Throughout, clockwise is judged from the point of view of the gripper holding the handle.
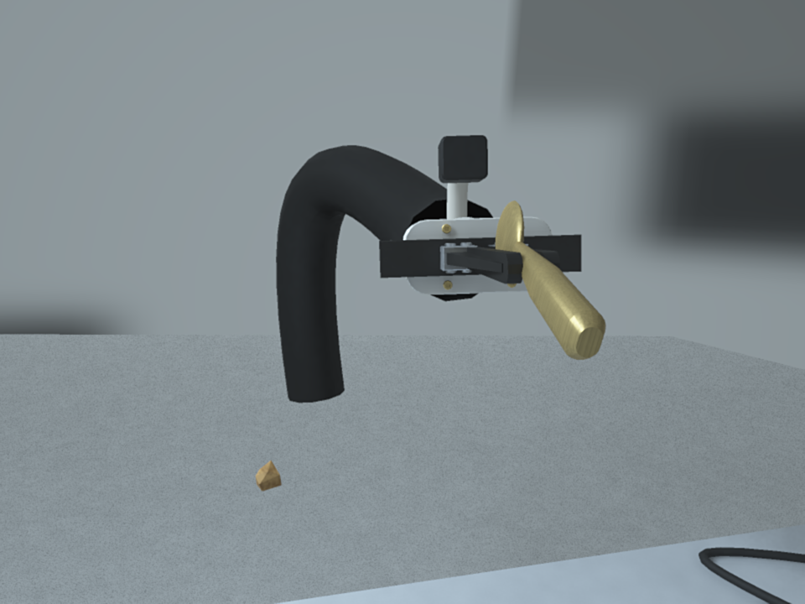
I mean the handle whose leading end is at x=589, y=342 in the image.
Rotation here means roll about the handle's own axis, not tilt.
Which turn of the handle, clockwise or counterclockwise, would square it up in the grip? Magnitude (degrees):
Clockwise, 11°
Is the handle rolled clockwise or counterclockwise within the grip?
Counterclockwise
